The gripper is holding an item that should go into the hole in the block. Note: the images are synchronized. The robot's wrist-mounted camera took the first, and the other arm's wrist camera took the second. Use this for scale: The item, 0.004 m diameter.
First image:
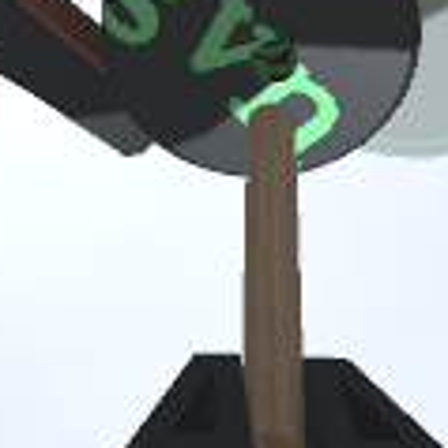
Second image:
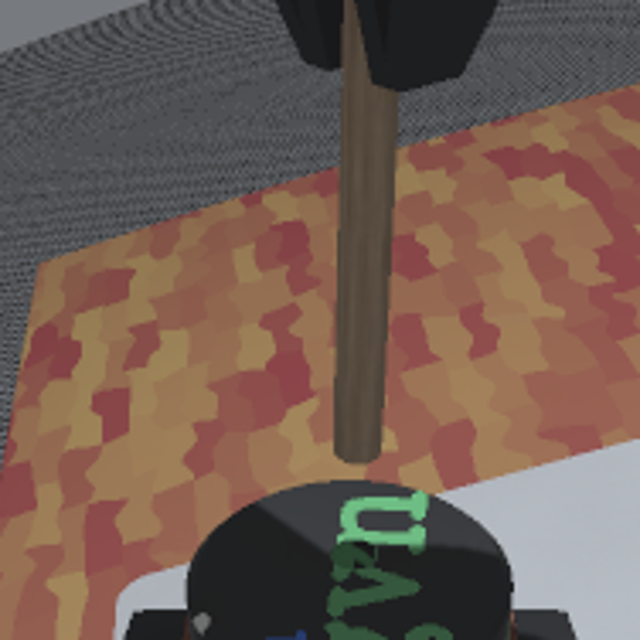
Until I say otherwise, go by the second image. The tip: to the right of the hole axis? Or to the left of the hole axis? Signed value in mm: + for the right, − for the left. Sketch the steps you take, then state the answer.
Tip at (357, 453), hole at (354, 553)
Gap along the axis ≈ 11.6 mm
Pushed straight in, it lands at (357, 562)
Its miss has a component of 3.1 px to the right
Scale that way ≈ 11.39 px/mm
Offset = 3.1 / 11.39 = 0.3 mm
Answer: 0.3
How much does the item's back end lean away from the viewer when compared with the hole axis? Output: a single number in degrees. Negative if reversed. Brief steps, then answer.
If it were straight, the item would be seen about 55° from end-on
It's seen about 53° from end-on
Its back end leans 55 - 53 = 2° toward the viewer, so its tip points away from the viewer
Answer: -2
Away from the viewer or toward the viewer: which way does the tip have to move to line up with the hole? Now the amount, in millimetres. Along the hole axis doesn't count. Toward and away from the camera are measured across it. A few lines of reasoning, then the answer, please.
The second image: tip at (357, 453), hole at (354, 553)
The first image: tip at (271, 122), hole at (274, 61)
Let g be the gap along the axis, d the offset away from the second image's camera, and s the offset to the right in the second image
s ≈ 0.3 mm
In the second image it looks 8.2 mm out along the axis: 0.78 g + 0.63 d = 8.2
In the first image it looks -0.9 mm across the axis (right is positive): 0.6 d - 0.8 s = -0.9
Solving: g = 11.4 mm, d = -1.1 mm
Answer: away, 1.1 mm
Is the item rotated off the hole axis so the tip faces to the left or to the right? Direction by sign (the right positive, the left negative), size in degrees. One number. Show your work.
Tip at (357, 453)
30 mm back along its center line: (369, 111)
If it were straight, that would be at (355, 103)
The difference has a component of 14.3 px to the right
At about 14.38 px/mm, that's 14.3 / 14.38 = 1.0 mm
Its back end leans asin(1.0 / 30) = 2° that way, so its tip points to the left
Answer: -2
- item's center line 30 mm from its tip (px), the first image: (272, 351)
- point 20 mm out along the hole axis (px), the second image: (353, 357)
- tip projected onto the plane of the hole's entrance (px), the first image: (262, 54)
